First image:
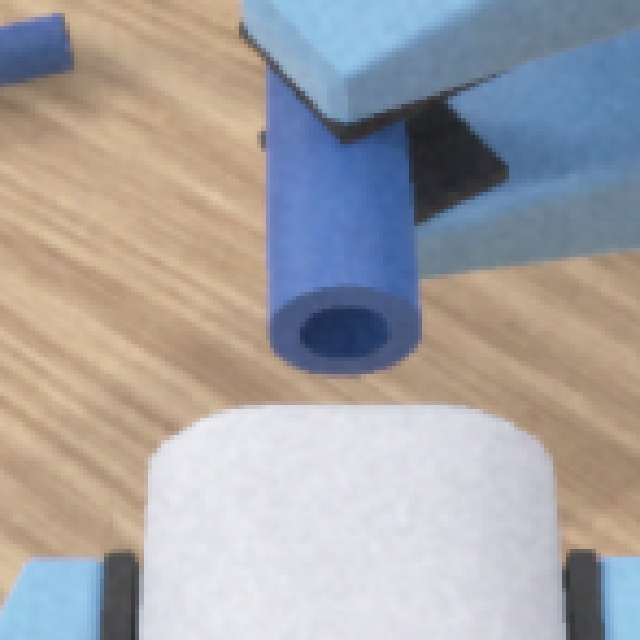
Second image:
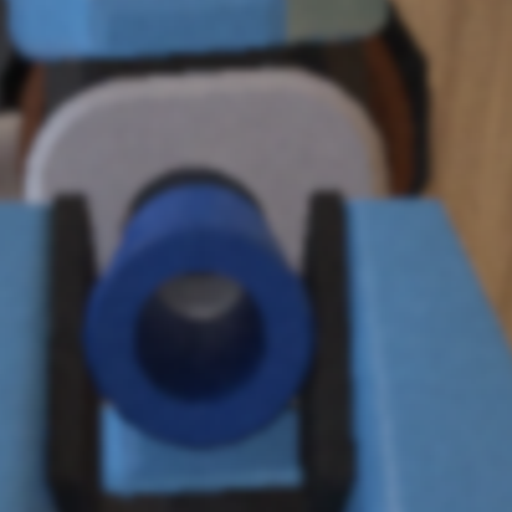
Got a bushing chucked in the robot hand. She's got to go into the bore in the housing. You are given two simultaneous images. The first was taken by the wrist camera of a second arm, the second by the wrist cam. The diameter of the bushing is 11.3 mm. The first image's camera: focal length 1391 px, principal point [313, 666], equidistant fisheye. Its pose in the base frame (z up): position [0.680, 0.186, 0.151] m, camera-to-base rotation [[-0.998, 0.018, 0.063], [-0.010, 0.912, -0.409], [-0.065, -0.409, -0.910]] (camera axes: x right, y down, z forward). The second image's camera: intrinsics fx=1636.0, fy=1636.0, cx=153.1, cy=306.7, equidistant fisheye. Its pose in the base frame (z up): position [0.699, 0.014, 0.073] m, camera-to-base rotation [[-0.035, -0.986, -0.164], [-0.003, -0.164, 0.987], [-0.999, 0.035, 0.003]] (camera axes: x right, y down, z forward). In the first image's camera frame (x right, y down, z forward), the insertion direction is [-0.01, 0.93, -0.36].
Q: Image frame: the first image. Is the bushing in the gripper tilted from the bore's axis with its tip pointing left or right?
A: Right
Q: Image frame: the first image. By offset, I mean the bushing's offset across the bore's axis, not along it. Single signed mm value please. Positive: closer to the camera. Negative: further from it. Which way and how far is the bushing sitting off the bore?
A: -0.6
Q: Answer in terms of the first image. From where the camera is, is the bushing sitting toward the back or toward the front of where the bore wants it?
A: back
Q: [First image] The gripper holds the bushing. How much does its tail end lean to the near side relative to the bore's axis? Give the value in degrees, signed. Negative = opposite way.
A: -1
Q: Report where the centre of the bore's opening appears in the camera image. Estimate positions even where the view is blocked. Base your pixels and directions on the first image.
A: [343, 495]
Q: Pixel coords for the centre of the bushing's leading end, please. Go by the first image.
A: [345, 333]
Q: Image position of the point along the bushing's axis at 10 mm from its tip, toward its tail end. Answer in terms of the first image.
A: [340, 229]
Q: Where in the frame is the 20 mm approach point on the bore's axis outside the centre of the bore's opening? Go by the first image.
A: [342, 260]
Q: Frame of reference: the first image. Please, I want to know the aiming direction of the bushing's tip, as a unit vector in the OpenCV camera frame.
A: [0.03, 0.92, -0.39]
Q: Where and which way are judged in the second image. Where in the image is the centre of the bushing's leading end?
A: [199, 269]
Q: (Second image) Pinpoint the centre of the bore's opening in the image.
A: [194, 241]
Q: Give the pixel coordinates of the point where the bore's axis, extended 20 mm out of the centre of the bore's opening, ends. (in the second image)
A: [187, 280]
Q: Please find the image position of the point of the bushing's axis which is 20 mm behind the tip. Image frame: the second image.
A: [199, 307]
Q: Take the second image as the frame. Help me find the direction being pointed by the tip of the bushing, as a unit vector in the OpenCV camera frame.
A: [0.03, -0.13, 0.99]
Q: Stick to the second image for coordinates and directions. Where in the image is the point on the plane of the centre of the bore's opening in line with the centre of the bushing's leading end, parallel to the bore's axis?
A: [203, 243]
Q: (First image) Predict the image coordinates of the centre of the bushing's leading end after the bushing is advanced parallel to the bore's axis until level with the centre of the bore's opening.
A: [346, 499]
